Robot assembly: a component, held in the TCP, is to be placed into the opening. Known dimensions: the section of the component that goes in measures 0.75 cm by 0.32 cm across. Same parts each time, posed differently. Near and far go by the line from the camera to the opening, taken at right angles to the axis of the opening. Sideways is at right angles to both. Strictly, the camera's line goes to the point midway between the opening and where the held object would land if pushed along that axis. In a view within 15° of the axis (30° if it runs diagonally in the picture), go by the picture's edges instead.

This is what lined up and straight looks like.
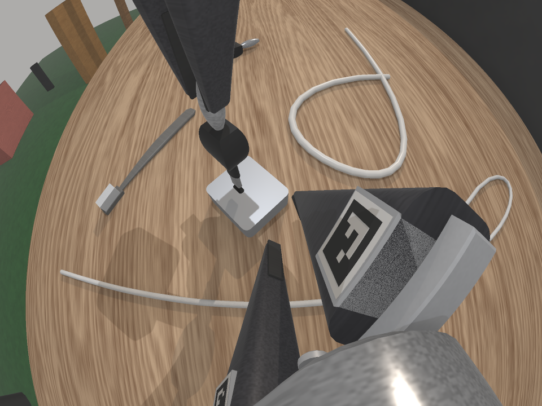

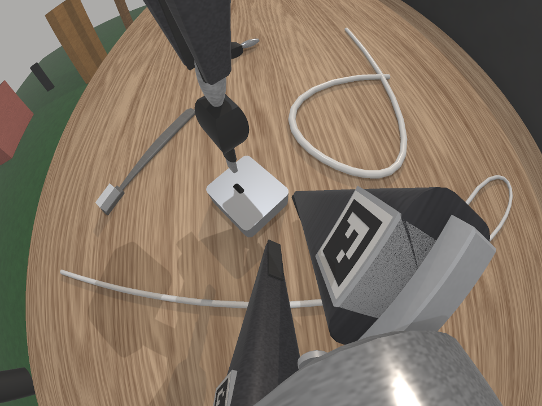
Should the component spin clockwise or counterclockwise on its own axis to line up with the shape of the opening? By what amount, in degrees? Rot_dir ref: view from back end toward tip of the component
Counterclockwise, 6°

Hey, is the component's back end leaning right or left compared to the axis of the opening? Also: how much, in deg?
Right, 2°

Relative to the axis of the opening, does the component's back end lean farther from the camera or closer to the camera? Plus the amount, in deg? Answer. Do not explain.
Closer, 4°

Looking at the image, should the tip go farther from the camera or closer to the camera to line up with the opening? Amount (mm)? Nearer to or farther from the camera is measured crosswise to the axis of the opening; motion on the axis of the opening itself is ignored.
Closer, 2 mm

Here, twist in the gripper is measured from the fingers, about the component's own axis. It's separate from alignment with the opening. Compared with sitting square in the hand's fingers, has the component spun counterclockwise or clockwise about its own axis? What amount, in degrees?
Clockwise, 1°
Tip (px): (232,168)
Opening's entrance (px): (238,188)
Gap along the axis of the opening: 22 mm

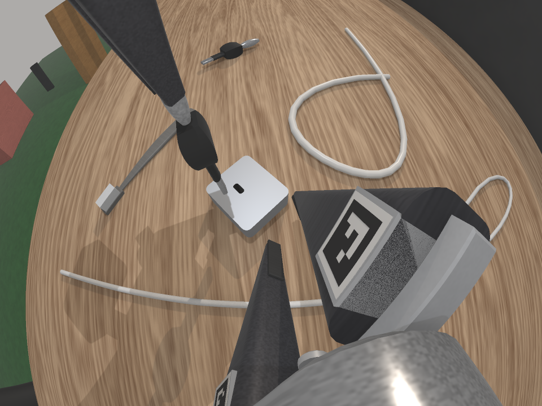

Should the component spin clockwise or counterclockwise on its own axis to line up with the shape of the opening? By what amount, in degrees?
Counterclockwise, 24°

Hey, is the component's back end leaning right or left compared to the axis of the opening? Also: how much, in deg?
Left, 5°

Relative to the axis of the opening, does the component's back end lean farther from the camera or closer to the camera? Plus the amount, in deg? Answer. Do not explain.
Farther, 11°

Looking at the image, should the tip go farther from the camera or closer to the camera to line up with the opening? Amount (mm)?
Farther, 4 mm

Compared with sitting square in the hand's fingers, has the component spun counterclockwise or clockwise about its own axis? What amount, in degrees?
Clockwise, 24°
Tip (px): (224,189)
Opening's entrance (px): (238,188)
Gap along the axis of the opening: 11 mm

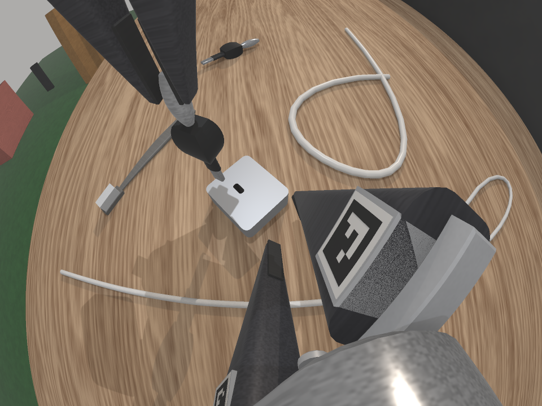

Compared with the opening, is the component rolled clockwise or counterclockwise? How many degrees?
Counterclockwise, 17°

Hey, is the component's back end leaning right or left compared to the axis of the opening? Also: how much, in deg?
Left, 3°

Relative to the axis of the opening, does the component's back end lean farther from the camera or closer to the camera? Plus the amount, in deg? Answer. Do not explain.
Closer, 1°

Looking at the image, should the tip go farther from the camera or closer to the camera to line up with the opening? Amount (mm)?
Closer, 7 mm

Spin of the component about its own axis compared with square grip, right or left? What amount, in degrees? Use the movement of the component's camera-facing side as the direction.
Left, 14°
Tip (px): (219,178)
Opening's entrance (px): (238,188)
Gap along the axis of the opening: 10 mm

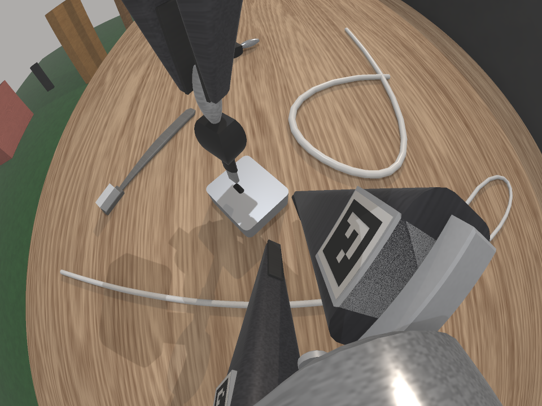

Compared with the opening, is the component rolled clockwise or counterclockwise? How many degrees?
Counterclockwise, 7°

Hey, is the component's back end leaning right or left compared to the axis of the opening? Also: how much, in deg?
0°

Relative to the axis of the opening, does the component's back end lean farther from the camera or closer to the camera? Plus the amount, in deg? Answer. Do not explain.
0°

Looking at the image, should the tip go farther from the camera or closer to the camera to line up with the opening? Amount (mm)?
Closer, 2 mm

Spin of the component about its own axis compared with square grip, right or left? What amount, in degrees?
Left, 6°
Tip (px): (234,179)
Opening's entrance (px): (238,188)
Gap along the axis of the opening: 9 mm

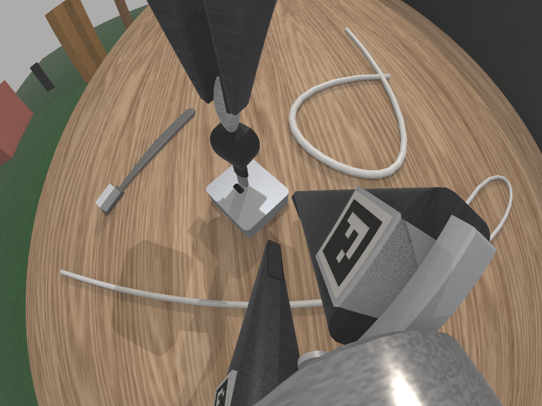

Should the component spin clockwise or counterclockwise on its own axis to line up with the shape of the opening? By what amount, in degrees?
Clockwise, 10°

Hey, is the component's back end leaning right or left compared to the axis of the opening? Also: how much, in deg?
Right, 2°

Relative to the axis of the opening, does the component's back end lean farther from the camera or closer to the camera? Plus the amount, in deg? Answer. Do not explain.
Closer, 1°

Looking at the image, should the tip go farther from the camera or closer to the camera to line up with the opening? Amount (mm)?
Closer, 2 mm

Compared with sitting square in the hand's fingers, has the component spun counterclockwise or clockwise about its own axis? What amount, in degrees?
0°
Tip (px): (243,183)
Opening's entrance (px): (238,188)
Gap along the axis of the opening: 1 mm
